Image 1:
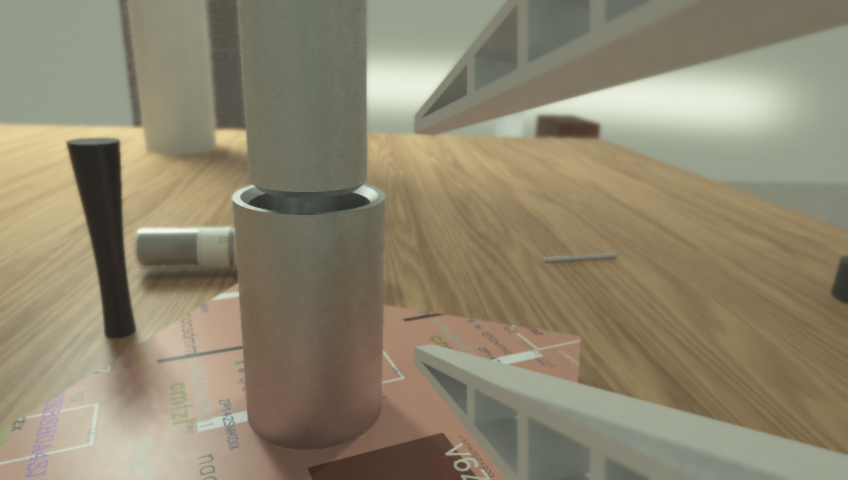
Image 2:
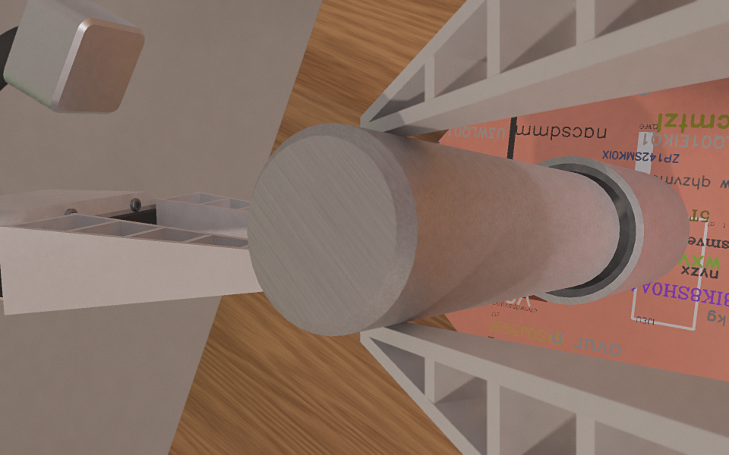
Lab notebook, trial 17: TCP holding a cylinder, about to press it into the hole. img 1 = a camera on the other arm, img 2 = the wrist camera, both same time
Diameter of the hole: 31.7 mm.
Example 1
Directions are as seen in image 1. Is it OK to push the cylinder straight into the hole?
Yes. It's lined up and straight, so guide it straight in.
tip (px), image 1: [309, 185]
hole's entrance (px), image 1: [310, 194]
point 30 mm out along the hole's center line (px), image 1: [307, 77]
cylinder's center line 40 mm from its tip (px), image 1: [304, 23]
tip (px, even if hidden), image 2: [562, 229]
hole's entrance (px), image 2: [566, 230]
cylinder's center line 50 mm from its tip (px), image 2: [481, 229]
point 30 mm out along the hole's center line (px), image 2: [524, 231]
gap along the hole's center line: 3 mm
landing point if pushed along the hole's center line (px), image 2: [565, 229]
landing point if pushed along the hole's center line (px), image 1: [309, 194]
